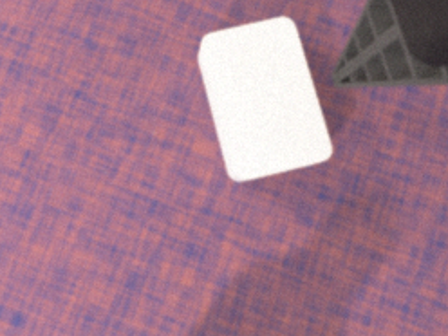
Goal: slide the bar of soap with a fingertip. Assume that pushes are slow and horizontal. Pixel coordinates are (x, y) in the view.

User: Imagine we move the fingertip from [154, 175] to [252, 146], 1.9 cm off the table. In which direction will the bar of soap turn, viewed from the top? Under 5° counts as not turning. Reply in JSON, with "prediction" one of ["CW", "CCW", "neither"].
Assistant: {"prediction": "CCW"}
